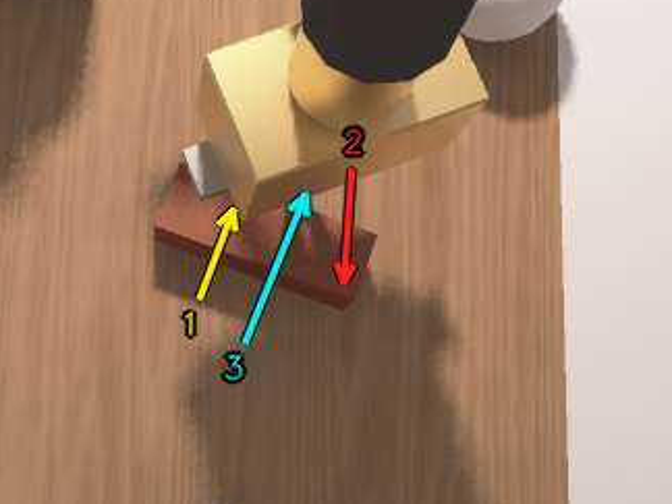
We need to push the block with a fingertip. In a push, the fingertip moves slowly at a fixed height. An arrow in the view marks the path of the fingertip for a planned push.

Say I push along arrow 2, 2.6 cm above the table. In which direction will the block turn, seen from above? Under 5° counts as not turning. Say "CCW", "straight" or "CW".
CW
